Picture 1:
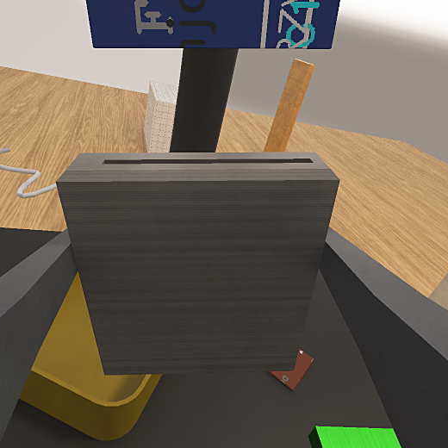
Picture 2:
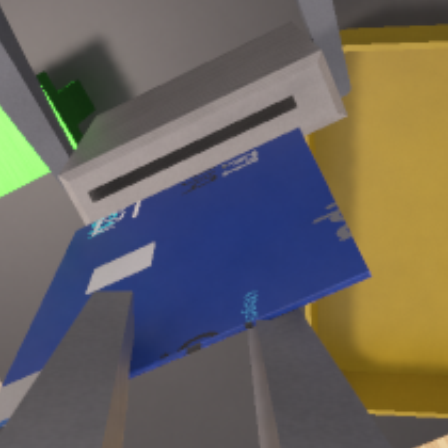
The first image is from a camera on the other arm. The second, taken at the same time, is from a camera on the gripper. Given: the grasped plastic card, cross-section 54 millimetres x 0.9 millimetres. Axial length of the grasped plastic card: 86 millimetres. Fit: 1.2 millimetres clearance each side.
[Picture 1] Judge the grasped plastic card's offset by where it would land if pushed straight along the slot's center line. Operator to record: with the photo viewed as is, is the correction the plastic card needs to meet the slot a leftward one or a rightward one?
Leftward

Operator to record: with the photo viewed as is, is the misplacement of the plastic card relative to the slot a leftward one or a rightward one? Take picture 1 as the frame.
Rightward
